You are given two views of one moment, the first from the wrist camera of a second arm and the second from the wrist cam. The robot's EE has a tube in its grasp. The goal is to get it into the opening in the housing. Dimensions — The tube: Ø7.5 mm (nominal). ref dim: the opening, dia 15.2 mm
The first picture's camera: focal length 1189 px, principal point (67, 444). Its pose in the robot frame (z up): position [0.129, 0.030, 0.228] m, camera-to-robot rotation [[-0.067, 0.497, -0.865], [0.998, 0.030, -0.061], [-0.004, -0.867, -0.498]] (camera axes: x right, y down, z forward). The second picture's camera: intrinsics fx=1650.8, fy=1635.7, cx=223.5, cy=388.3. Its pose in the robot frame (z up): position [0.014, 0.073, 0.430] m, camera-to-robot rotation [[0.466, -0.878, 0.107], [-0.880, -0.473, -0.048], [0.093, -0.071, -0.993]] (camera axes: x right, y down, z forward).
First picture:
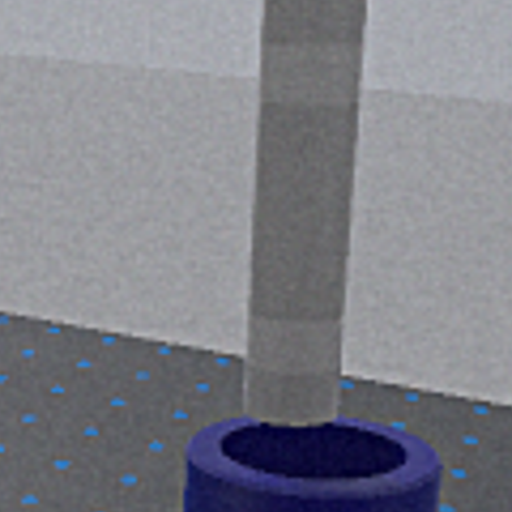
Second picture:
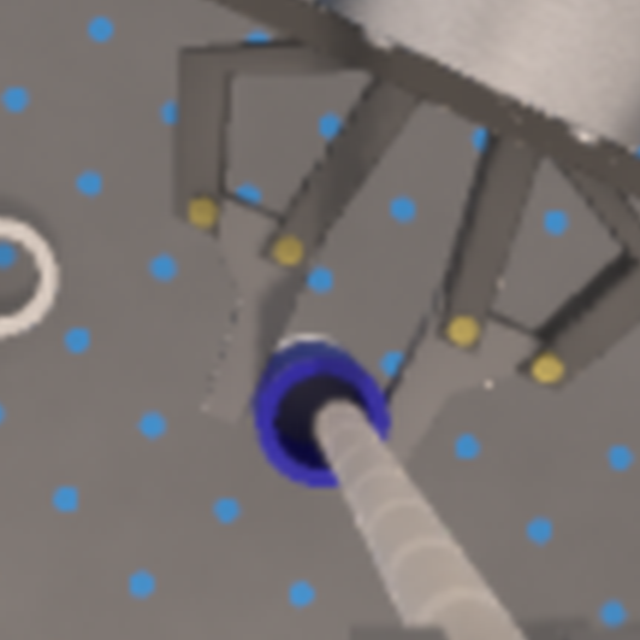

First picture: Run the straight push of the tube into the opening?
Yes. It's lined up and straight, so slide it straight in.
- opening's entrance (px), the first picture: (312, 448)
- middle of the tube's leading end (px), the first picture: (289, 411)
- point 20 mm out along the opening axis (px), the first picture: (329, 201)
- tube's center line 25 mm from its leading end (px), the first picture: (309, 86)
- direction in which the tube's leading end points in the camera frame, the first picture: [0.00, 0.95, 0.31]
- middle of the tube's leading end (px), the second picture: (340, 425)
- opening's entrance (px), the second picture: (323, 422)
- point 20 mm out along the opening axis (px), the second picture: (332, 440)
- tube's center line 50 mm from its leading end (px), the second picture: (371, 479)
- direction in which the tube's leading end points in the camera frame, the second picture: [-0.01, -0.11, 0.99]
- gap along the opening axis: 3 mm
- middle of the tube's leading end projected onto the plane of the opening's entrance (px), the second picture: (338, 422)
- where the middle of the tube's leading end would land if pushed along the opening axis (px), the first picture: (287, 452)
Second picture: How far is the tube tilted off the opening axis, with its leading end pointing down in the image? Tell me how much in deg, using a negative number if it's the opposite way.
-0.1
